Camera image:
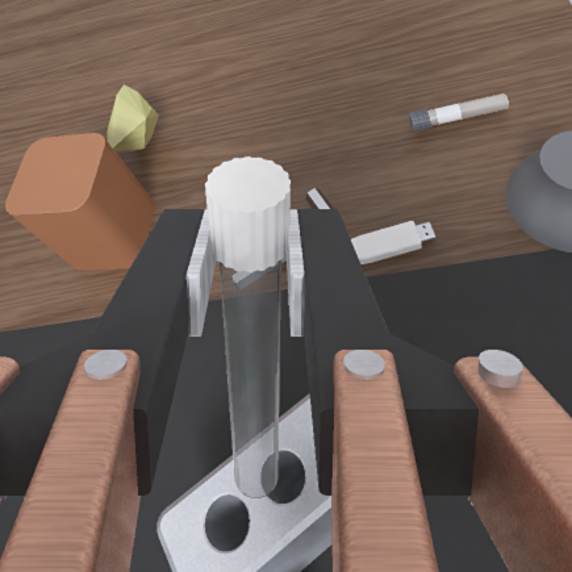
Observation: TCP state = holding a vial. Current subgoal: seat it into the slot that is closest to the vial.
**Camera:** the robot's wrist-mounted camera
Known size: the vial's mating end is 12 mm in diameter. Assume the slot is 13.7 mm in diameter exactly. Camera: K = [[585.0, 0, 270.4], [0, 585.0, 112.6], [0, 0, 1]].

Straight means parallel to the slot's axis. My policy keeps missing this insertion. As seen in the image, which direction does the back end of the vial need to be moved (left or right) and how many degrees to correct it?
Left, 13 degrees

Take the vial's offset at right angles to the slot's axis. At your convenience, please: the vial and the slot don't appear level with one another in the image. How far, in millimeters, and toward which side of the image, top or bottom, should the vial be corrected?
Toward the top, 2.2 mm

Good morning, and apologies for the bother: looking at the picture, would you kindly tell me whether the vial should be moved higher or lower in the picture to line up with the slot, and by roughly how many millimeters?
Higher, by 2.2 mm

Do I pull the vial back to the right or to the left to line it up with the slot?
right

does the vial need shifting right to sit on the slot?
yes

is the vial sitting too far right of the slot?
no

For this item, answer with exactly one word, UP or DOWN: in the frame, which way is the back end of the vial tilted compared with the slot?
UP
